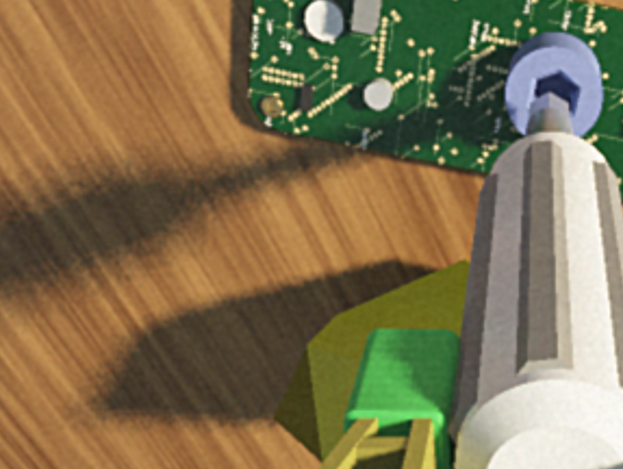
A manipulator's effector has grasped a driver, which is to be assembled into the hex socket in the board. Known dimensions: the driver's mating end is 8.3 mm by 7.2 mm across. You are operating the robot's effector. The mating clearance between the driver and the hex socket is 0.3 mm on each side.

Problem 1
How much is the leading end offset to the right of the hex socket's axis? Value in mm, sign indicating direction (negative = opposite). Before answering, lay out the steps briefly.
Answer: Leading end at (548, 114), hex socket at (553, 97)
Gap along the axis ≈ 7.4 mm
Pushed straight in, it lands at (549, 101)
Its miss has a component of 4.7 px to the left
Scale that way ≈ 5.27 px/mm
Offset = 4.7 / 5.27 = 0.9 mm
Answer: -0.9
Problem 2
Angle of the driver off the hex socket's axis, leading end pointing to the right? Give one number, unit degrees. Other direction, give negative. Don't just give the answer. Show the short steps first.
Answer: Leading end at (548, 114)
50 mm back along its center line: (551, 216)
If it were straight, that would be at (546, 221)
The difference has a component of 4.6 px to the right
At about 6.86 px/mm, that's 4.6 / 6.86 = 0.7 mm
Its tail end leans asin(0.7 / 50) = 1° that way, so its leading end points to the left
Answer: -1
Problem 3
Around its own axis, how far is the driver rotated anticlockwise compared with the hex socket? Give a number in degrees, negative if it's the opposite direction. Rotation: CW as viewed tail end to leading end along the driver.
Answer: 11
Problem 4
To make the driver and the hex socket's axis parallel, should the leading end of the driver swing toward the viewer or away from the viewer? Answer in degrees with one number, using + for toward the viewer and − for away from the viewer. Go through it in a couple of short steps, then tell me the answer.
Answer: If it were straight, the driver would be seen about 17° from end-on
It's seen about 17° from end-on
Its tail end leans 17 - 17 = 0°
Answer: 0
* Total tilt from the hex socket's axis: 1°
